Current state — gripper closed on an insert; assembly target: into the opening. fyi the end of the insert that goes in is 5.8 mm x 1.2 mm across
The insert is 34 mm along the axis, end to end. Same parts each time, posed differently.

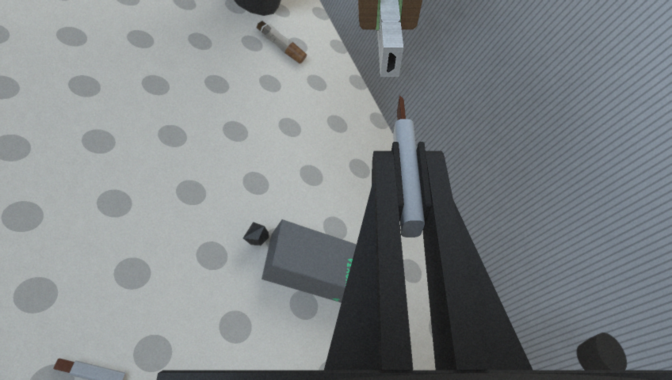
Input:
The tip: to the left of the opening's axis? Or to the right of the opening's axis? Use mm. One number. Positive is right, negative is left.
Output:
1.2

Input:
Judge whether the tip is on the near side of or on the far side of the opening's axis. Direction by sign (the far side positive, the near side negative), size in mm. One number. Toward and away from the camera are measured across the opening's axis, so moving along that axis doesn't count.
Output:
3.0

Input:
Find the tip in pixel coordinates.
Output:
[400, 102]

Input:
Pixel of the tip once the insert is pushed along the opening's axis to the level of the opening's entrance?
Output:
[397, 70]

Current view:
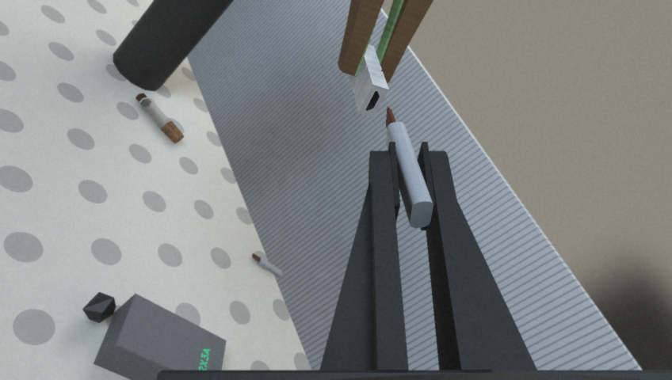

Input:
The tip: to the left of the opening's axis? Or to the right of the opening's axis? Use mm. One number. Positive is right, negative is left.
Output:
2.6

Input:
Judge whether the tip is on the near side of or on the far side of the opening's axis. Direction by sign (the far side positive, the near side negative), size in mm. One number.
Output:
-2.8

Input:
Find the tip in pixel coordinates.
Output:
[388, 114]

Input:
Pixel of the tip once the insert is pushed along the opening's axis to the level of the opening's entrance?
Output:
[380, 90]

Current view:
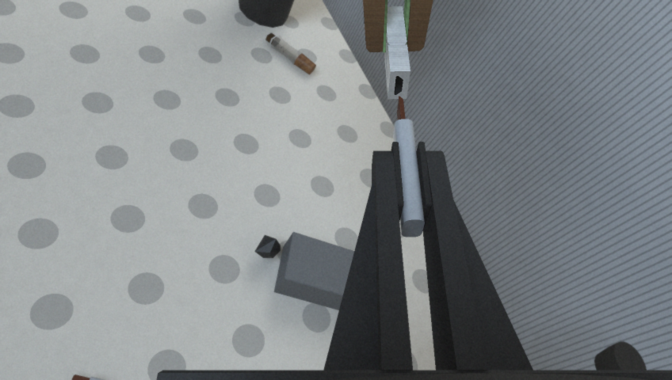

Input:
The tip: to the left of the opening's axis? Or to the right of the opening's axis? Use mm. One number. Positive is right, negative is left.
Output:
-0.1

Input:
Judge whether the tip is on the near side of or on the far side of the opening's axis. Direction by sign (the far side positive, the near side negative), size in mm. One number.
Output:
0.1

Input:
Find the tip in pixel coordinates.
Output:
[400, 103]

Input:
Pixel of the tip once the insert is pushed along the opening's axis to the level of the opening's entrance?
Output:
[398, 85]

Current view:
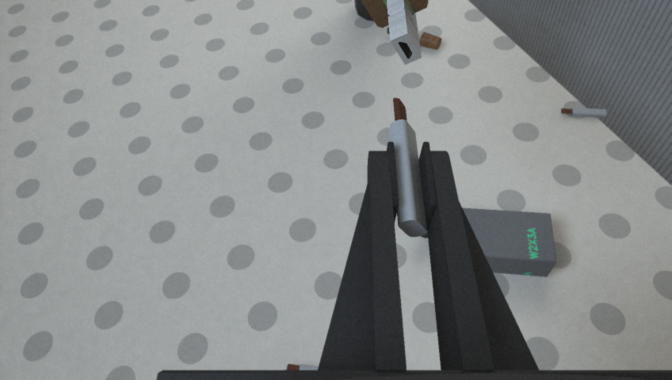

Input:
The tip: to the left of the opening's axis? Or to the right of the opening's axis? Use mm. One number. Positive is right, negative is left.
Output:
-2.8

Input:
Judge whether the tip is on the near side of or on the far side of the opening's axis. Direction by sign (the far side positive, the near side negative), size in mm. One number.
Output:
0.0

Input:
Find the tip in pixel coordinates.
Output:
[400, 103]

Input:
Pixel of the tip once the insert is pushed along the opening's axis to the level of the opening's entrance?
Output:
[395, 51]

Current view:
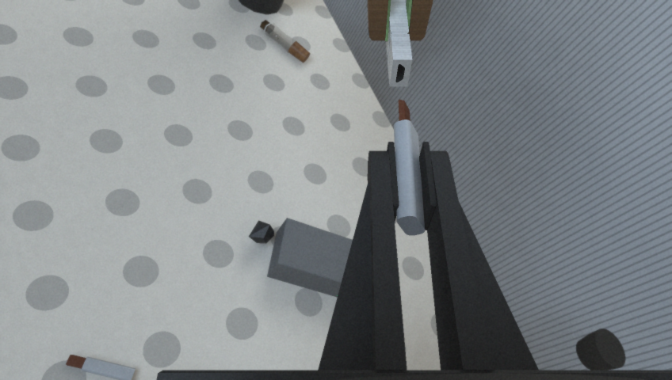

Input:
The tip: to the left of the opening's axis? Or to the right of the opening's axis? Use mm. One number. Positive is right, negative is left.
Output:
0.3

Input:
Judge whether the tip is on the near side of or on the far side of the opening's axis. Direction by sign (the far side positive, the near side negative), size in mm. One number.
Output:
-1.2

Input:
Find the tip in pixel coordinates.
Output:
[404, 105]

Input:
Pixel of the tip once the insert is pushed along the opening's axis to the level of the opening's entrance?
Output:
[401, 69]

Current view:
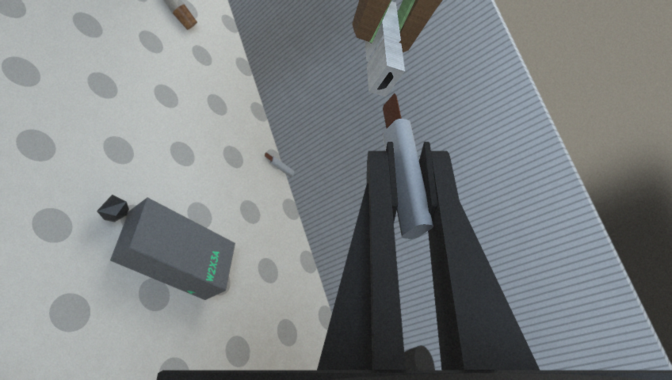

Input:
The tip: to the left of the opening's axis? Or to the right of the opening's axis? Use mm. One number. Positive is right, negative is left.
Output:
0.5

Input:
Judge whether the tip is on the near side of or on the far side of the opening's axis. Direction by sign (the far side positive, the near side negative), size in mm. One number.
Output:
1.5

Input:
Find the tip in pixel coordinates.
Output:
[390, 99]

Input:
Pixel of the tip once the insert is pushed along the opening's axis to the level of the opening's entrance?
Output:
[389, 85]

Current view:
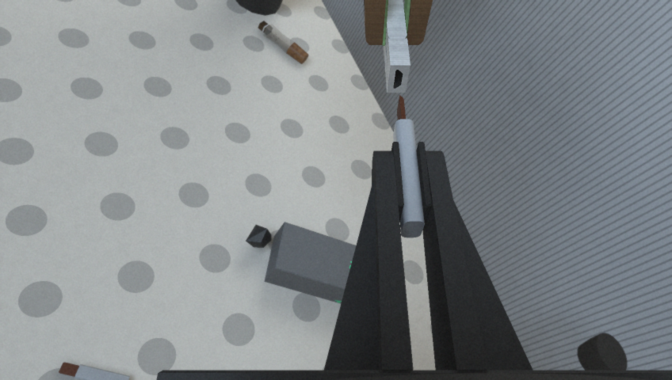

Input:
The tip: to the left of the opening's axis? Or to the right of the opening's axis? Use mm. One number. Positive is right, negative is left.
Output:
0.0

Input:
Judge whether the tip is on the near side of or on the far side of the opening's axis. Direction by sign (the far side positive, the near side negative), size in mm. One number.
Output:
0.0

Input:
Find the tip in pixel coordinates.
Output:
[400, 102]

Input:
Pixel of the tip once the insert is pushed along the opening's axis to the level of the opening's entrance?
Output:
[398, 79]
